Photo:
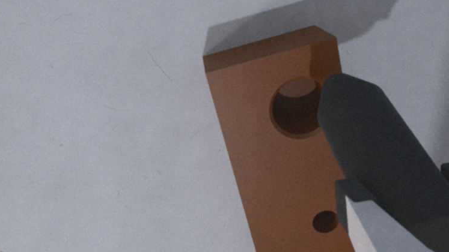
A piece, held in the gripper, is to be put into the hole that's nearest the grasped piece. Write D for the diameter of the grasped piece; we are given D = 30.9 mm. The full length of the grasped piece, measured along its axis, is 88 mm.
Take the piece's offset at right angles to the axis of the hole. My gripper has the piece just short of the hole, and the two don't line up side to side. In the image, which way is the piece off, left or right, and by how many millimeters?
Right, 12 mm
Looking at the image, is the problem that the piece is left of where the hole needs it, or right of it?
It's right of it.
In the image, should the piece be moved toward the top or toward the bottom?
Bottom
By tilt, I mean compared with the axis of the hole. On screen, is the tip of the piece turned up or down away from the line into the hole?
up
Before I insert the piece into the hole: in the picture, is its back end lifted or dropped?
Dropped
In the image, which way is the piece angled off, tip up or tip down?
Tip up
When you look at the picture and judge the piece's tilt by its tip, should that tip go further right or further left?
The tip should go further right.
